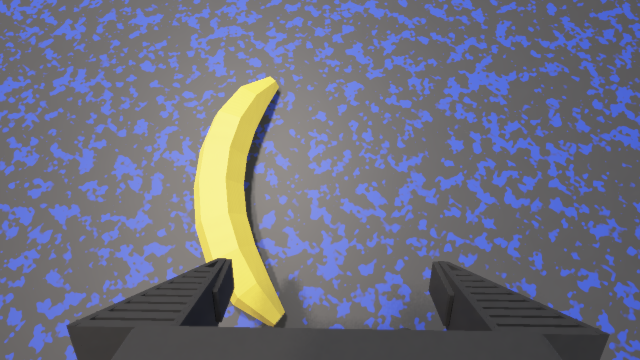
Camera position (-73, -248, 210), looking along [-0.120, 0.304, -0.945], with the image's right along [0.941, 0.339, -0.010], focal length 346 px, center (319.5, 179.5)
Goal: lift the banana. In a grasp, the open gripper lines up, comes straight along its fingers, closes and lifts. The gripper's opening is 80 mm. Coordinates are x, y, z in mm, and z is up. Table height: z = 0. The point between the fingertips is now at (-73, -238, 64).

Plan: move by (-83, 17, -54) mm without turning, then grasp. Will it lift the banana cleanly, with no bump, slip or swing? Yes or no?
Yes

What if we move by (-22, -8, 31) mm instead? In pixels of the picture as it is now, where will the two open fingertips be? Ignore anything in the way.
(137, 265) and (384, 268)

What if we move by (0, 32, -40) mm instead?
(276, 220) and (423, 222)

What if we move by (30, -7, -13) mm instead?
(297, 314) and (485, 317)

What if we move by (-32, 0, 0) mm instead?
(163, 245) and (353, 248)
